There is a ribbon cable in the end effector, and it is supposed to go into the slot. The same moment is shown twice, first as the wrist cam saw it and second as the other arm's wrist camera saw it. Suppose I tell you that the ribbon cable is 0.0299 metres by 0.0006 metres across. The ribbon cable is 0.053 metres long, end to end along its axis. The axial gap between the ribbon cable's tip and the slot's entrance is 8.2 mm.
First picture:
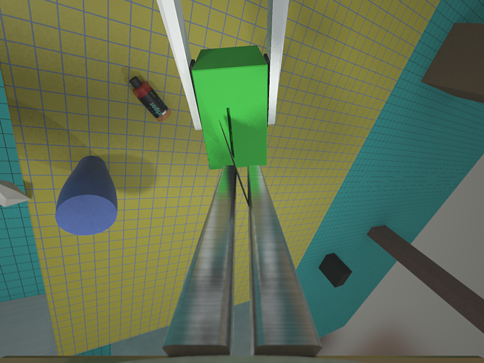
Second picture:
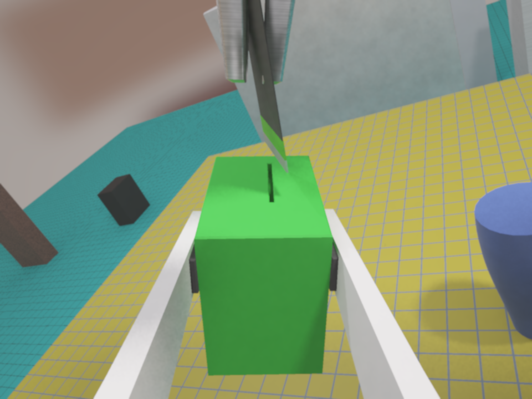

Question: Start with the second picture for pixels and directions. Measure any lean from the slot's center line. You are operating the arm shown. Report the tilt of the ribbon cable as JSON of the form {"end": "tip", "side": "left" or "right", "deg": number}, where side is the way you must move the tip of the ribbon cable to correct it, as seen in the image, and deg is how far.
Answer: {"end": "tip", "side": "left", "deg": 9}

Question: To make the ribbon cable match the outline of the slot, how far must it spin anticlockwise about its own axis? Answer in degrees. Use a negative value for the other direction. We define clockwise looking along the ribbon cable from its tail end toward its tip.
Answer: -12

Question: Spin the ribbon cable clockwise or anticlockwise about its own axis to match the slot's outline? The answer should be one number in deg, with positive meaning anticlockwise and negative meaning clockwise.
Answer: -12

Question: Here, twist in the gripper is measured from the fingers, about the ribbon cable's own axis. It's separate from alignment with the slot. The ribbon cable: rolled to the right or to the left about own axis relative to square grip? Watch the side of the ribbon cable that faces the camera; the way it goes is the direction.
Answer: Right

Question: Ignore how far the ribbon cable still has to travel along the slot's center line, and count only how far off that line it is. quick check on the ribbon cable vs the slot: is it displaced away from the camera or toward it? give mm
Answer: away from the camera, 1 mm

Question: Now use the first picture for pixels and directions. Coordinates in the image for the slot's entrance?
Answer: (230, 134)

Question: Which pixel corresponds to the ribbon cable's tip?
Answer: (228, 144)

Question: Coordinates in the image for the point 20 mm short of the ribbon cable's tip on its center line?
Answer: (234, 164)

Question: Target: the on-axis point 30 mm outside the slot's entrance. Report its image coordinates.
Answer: (231, 165)

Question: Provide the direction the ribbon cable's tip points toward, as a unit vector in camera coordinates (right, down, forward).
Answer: [-0.21, -0.60, 0.78]

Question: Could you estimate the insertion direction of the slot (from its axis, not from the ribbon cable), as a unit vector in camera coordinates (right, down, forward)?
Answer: [-0.05, -0.63, 0.77]

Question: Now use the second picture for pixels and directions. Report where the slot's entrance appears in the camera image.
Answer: (270, 180)

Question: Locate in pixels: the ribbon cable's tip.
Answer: (275, 155)

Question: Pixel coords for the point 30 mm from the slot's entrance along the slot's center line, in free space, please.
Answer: (270, 89)

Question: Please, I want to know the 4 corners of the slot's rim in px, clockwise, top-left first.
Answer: (267, 163), (271, 163), (274, 201), (269, 202)

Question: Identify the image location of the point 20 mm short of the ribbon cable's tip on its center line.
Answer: (265, 95)

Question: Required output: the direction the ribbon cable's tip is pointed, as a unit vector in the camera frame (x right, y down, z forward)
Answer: [0.17, 0.87, 0.47]

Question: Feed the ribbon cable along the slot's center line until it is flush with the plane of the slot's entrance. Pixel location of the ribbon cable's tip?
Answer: (275, 178)

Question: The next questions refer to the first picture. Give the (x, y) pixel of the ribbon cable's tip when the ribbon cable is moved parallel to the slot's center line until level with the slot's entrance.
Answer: (228, 137)

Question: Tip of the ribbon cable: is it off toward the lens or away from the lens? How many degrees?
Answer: Away from the lens, 2°

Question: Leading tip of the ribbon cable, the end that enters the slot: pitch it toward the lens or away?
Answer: Toward the lens
